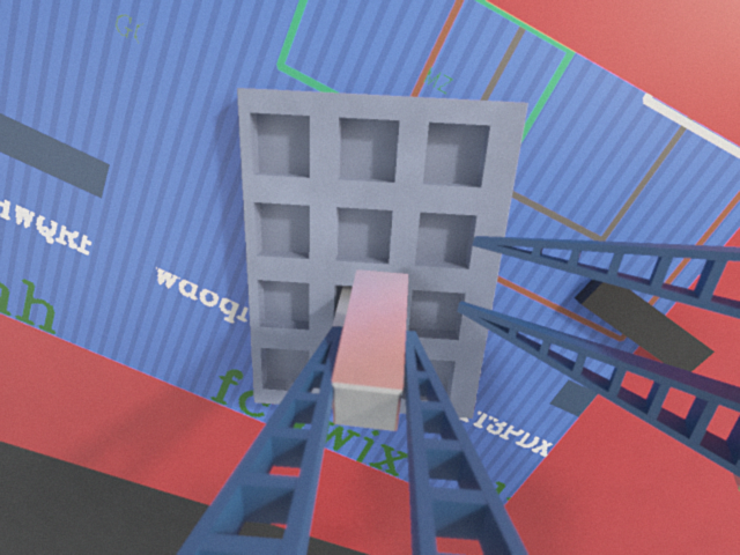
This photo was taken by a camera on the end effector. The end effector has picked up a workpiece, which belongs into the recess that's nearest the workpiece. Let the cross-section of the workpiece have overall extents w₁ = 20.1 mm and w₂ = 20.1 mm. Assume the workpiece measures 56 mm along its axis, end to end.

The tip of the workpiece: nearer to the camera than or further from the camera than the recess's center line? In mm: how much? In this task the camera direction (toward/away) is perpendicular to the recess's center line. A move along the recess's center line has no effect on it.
further, 9.1 mm
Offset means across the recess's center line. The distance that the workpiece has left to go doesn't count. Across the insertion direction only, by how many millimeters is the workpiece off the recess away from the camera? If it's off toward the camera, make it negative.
+9.1 mm
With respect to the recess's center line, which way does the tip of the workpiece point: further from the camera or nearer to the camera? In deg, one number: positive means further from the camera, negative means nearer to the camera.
-17
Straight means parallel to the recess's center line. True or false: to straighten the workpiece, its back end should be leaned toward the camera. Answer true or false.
true
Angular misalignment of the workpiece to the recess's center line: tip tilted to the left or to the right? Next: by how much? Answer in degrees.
right, 2°
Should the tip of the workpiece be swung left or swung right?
It should be swung left.
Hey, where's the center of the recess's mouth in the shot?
(363, 236)
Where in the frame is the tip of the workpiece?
(381, 290)
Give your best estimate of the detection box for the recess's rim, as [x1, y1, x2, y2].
[335, 207, 393, 264]
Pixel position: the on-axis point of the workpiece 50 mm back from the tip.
(367, 393)
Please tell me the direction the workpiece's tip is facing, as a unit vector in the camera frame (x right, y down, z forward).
[0.11, -0.61, 0.79]
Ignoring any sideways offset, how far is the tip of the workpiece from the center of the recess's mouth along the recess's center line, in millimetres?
Can't tell exactly from nearly end-on: about 33 to 54 mm. A side view would help.
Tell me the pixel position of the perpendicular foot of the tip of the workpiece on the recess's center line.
(356, 266)
